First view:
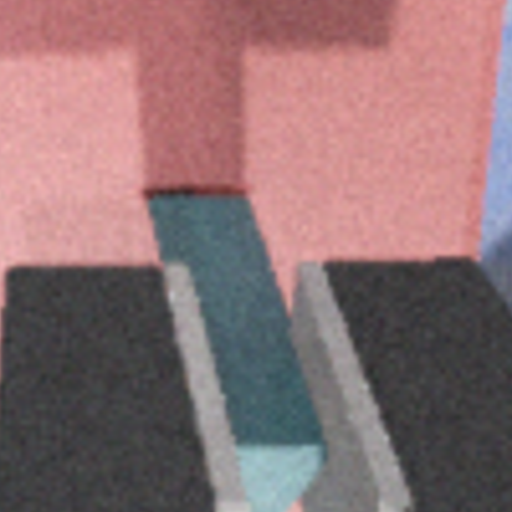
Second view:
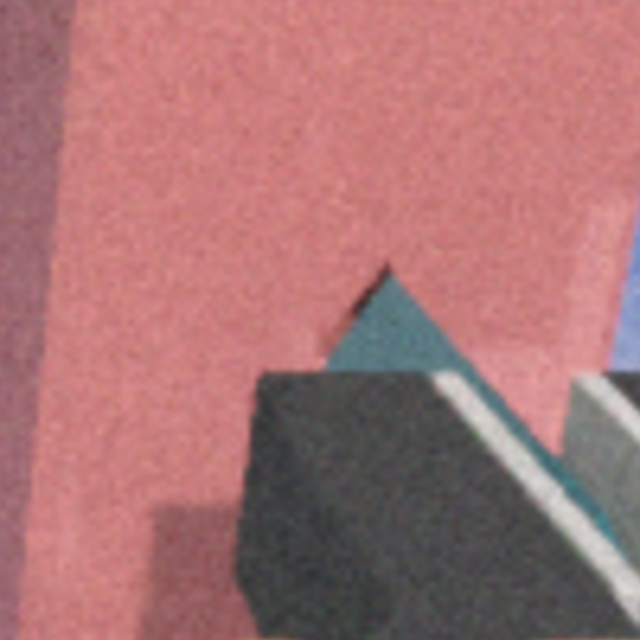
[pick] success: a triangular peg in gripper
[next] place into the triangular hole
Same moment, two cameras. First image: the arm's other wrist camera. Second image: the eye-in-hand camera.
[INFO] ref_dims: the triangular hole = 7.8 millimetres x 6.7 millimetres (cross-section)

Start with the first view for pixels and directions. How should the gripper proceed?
It's lined up and straight, so slide it straight in.
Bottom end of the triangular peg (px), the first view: (195, 224)
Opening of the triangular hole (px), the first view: (193, 217)
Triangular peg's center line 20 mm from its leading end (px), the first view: (236, 365)
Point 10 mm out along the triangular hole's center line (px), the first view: (212, 282)
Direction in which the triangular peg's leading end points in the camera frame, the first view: [0.01, -0.43, 0.90]
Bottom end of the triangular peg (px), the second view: (383, 334)
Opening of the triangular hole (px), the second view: (378, 328)
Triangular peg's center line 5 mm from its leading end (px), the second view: (409, 366)
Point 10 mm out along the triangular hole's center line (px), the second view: (431, 393)
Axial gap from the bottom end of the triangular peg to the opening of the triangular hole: 1.1 mm
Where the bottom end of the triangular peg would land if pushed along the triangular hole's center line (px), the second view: (378, 328)
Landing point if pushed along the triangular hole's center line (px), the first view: (194, 218)
